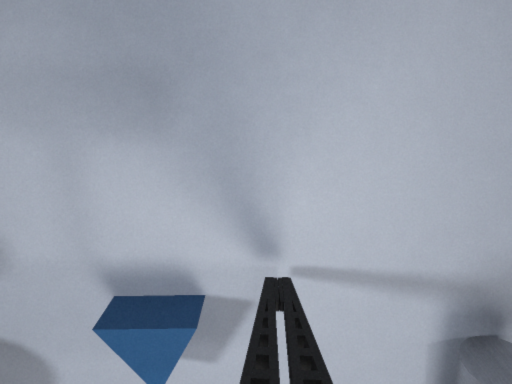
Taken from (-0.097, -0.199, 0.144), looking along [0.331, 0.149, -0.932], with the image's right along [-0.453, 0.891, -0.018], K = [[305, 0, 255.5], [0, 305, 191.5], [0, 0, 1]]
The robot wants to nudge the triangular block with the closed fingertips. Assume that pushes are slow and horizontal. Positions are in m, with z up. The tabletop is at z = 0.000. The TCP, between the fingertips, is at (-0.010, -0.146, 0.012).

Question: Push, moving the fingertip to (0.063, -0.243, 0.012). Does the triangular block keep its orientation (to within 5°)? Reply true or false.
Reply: true
